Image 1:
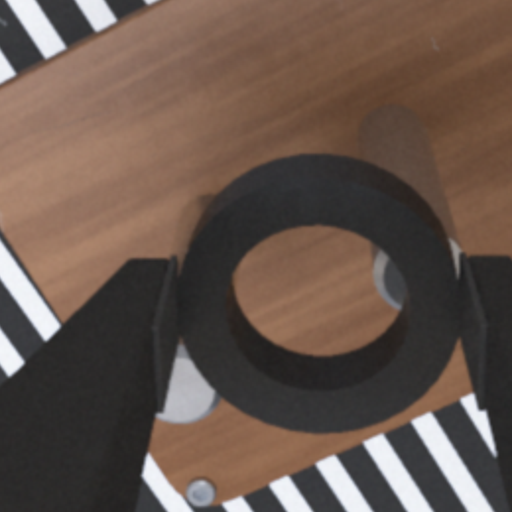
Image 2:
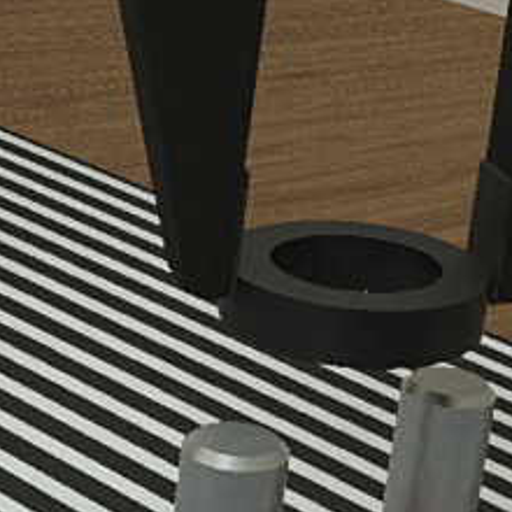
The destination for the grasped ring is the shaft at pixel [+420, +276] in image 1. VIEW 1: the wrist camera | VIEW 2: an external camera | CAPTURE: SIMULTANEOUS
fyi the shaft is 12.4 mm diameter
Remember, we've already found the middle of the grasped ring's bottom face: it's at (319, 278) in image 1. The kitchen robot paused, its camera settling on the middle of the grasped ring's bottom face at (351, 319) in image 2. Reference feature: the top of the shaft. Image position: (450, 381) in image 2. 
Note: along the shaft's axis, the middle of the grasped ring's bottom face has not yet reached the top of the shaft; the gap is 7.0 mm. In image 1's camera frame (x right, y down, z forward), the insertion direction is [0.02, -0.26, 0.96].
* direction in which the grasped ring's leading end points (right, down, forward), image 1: [0.06, -0.26, 0.96]
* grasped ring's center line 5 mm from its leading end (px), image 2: (355, 282)
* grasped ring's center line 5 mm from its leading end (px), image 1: (318, 298)

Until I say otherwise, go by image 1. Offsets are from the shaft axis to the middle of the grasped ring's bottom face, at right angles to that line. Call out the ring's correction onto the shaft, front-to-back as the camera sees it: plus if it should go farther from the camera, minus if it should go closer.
+5 mm
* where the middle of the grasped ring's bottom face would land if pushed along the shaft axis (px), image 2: (343, 370)
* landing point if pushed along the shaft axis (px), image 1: (319, 252)
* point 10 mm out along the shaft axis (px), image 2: (462, 308)

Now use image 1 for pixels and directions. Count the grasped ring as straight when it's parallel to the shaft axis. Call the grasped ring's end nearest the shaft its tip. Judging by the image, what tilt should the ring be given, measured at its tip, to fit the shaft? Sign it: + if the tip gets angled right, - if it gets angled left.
-2°

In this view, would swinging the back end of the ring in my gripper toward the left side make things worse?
Yes

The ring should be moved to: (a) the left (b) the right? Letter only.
b

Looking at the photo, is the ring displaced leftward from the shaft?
Yes
